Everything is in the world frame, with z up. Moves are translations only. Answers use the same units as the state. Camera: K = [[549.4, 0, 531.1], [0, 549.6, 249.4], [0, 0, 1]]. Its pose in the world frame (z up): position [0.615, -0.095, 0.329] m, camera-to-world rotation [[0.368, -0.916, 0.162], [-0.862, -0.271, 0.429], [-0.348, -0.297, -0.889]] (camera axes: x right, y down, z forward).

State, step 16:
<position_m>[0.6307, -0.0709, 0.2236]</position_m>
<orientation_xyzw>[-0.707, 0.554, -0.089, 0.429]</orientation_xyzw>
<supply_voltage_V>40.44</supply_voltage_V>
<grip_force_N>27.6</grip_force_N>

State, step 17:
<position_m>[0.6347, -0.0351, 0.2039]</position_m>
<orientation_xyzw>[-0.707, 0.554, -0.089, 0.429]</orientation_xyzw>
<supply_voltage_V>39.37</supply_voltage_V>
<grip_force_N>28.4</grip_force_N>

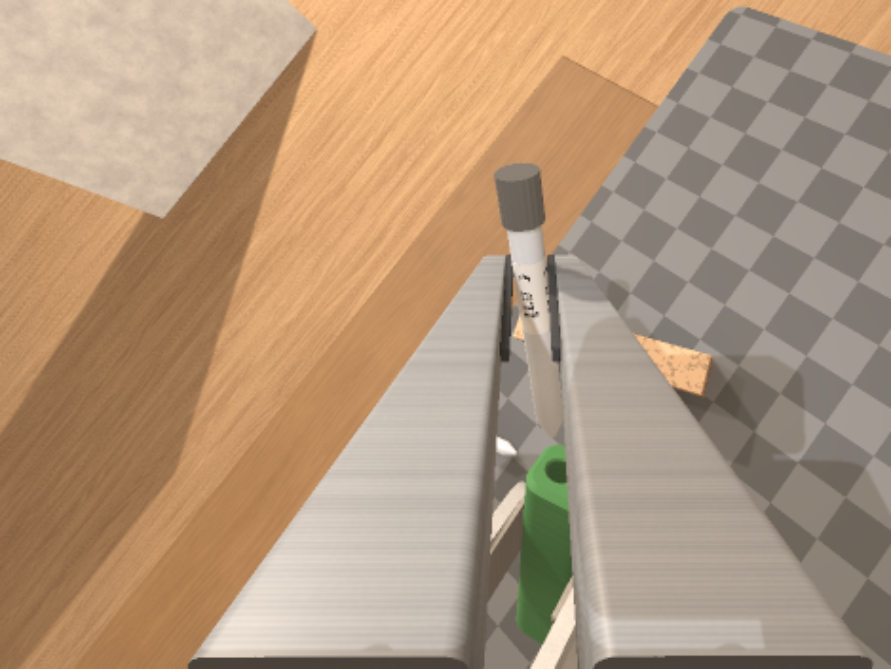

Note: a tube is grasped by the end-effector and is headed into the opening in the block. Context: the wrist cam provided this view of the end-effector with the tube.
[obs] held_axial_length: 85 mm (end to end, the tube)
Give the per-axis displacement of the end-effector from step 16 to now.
[0.0040, 0.0358, -0.0197]
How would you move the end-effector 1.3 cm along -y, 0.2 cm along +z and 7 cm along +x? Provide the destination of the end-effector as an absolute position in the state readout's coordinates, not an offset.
[0.7047, -0.0481, 0.2059]
